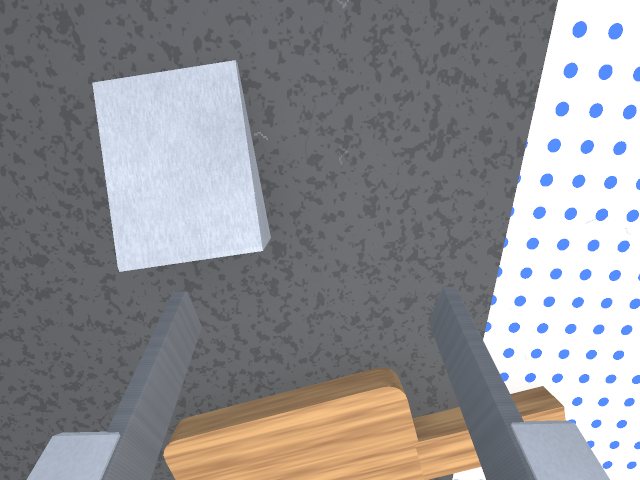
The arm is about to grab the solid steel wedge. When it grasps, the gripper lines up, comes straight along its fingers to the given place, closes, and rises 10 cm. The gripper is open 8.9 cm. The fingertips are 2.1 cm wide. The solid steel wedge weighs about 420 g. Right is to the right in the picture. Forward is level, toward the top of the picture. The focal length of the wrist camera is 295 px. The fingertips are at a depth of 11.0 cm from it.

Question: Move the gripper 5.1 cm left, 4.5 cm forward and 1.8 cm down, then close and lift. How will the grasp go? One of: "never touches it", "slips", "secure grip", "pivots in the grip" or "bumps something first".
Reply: secure grip

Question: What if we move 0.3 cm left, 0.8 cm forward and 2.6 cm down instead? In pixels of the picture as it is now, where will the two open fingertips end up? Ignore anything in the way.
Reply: (209, 264) and (406, 261)

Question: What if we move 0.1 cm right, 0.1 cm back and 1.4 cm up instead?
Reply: (183, 331) and (455, 326)
